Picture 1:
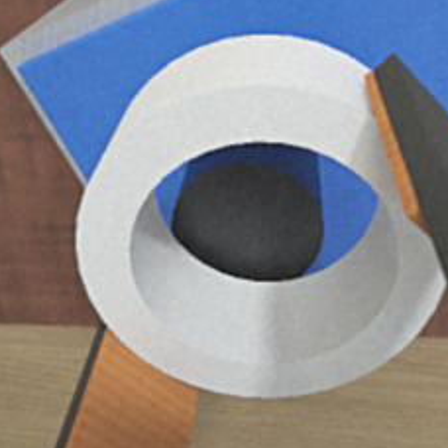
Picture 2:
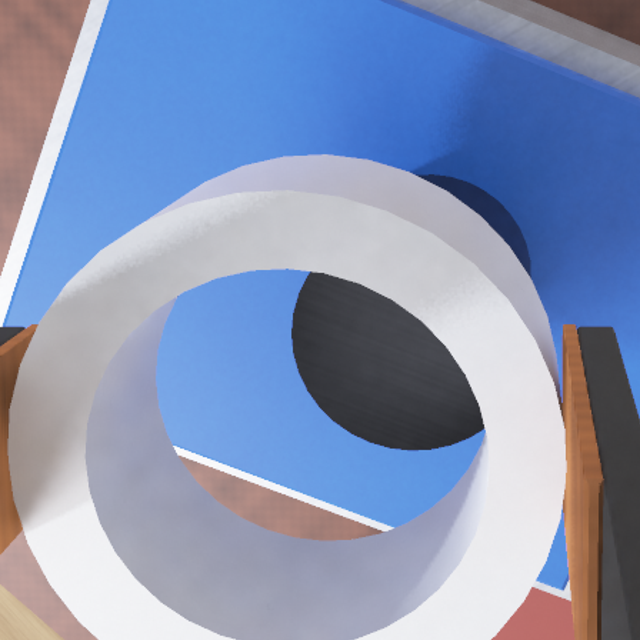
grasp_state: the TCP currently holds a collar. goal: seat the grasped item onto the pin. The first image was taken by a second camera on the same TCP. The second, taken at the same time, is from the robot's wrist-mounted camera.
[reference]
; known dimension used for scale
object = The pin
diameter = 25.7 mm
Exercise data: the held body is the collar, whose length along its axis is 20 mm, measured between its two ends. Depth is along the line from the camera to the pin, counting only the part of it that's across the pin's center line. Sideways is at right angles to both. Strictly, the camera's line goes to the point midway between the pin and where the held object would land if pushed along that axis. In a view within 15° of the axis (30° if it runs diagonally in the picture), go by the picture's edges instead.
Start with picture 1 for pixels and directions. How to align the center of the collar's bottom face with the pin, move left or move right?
left
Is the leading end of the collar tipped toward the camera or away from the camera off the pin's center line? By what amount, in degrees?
toward, 1°
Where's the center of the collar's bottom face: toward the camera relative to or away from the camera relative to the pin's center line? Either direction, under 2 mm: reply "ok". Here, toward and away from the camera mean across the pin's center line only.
toward
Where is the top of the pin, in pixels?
(247, 232)
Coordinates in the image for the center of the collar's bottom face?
(267, 191)
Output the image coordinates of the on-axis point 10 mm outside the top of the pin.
(243, 265)
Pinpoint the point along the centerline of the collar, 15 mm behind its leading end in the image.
(265, 244)
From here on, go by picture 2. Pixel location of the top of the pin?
(412, 337)
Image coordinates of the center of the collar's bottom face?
(324, 384)
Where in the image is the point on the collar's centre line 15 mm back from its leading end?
(297, 442)
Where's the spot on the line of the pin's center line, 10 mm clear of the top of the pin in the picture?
(402, 372)
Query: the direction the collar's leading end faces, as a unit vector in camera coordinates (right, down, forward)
[0.00, -0.18, 0.98]
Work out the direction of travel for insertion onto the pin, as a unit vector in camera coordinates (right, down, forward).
[0.01, -0.20, 0.98]
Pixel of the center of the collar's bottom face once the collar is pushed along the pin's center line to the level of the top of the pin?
(329, 374)
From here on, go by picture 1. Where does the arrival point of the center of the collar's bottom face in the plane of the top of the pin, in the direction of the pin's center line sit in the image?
(267, 183)
